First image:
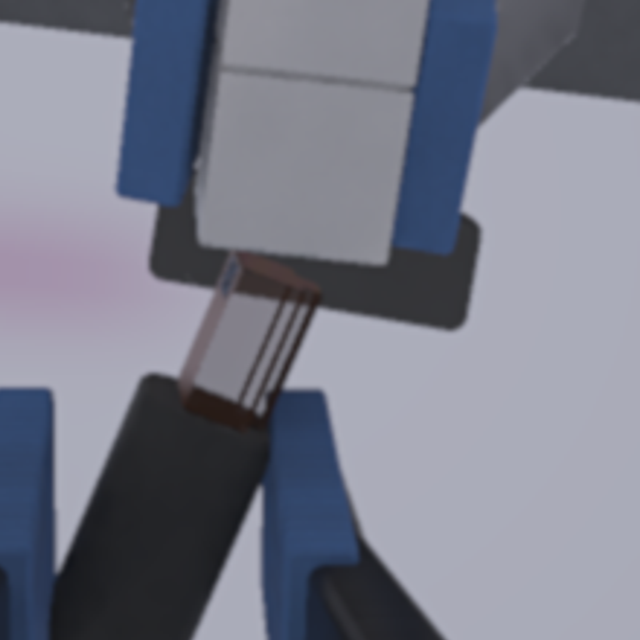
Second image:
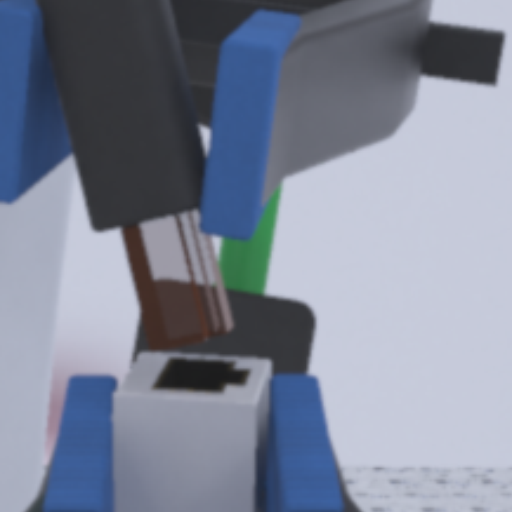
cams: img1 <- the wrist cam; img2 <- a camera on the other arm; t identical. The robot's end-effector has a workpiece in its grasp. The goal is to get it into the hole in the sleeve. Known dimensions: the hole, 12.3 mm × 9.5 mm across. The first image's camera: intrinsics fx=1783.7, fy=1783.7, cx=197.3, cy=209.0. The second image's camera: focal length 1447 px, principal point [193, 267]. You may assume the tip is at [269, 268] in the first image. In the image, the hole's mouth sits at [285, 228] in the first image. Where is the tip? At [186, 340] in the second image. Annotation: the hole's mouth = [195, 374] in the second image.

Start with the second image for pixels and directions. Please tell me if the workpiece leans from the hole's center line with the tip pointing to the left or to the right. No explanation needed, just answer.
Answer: right

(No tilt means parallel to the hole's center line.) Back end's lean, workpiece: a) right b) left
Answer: b

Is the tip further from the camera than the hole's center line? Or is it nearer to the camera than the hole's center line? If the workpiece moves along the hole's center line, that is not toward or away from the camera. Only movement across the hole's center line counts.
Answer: nearer

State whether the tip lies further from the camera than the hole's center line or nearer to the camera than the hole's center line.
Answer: nearer

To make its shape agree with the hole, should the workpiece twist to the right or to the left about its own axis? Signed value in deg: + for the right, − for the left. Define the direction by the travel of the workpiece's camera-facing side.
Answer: 0

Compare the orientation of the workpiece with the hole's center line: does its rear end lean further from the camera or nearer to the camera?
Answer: further
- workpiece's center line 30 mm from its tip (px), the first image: [152, 541]
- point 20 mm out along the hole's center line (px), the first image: [258, 423]
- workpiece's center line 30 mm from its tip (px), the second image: [126, 95]
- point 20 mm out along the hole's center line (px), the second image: [198, 215]
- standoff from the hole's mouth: 5.6 mm
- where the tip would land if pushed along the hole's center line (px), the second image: [185, 385]
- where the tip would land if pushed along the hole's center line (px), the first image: [277, 214]
